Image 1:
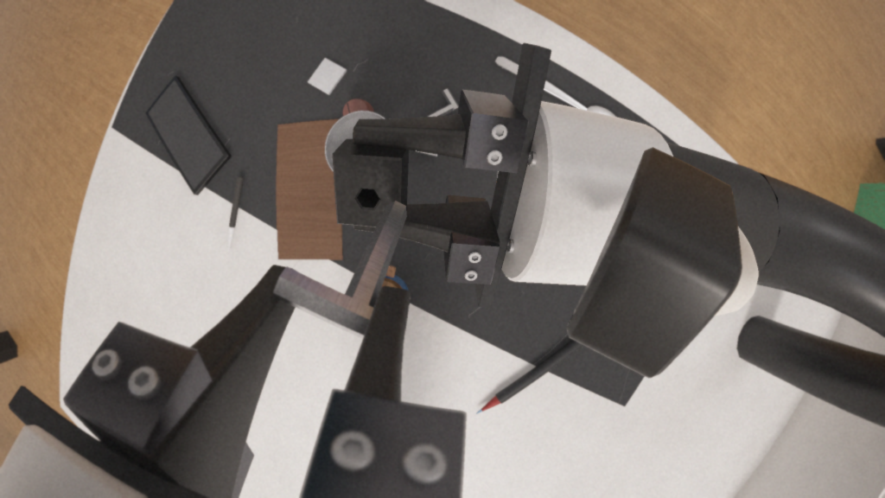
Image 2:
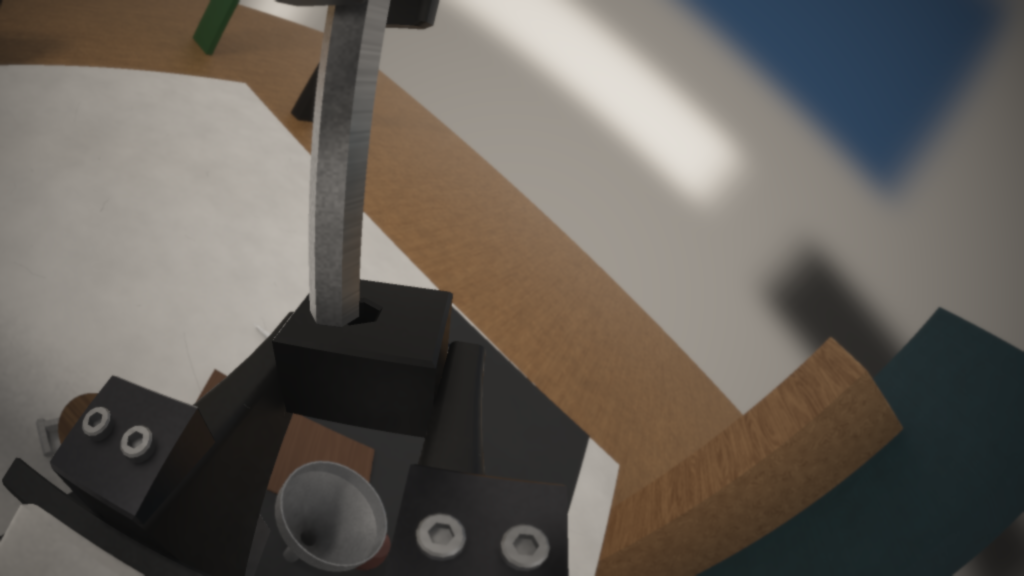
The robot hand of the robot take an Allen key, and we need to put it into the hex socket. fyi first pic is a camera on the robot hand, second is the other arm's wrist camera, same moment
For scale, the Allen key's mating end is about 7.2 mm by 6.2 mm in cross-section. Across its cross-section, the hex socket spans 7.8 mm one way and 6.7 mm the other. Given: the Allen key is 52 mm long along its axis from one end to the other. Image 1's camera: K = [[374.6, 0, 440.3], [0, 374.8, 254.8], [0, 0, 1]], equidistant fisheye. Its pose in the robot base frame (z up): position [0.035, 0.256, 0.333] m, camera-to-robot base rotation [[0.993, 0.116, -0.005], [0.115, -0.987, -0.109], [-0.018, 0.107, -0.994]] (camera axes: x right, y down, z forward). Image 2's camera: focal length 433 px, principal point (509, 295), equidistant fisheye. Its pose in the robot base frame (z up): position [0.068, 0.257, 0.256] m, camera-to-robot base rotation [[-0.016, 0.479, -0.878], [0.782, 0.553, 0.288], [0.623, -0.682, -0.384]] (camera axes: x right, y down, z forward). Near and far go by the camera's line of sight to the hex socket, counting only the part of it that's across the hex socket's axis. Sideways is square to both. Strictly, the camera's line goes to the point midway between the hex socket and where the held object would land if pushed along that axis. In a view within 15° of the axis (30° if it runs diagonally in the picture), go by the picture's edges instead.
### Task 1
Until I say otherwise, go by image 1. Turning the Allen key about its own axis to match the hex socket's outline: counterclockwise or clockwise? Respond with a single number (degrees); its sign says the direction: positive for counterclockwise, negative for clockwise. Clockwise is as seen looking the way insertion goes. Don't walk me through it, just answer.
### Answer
23
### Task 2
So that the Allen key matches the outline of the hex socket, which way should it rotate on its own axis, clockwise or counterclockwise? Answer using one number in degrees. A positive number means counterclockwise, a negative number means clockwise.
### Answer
23
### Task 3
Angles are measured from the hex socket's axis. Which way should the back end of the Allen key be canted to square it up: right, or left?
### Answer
It should be canted right.
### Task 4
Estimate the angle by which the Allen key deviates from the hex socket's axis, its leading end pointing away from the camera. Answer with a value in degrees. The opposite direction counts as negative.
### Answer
1
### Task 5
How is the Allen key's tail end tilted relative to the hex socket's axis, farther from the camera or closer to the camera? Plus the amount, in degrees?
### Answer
Closer, 1°
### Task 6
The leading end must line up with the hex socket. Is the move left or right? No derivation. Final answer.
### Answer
Left
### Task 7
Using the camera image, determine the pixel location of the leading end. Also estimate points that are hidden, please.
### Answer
(396, 210)
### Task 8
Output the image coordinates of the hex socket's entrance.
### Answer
(367, 199)
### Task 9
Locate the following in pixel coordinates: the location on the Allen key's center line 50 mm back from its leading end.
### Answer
(351, 322)
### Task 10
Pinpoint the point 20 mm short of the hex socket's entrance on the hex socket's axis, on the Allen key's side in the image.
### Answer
(351, 231)
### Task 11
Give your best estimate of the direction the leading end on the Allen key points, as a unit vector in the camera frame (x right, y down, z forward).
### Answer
[0.09, -0.55, 0.83]
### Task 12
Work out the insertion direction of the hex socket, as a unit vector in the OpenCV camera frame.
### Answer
[0.07, -0.58, 0.81]
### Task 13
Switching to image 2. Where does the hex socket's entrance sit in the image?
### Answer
(357, 310)
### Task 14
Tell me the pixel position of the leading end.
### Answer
(334, 316)
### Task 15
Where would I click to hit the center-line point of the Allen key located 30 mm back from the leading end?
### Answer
(345, 92)
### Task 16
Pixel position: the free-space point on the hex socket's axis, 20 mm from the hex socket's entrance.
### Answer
(357, 194)
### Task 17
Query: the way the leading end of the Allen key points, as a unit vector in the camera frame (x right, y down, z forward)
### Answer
[-0.19, 0.87, 0.45]
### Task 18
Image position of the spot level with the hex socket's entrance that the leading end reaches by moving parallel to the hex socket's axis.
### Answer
(336, 348)
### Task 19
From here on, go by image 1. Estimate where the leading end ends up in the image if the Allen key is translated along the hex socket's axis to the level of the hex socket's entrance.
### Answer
(399, 202)
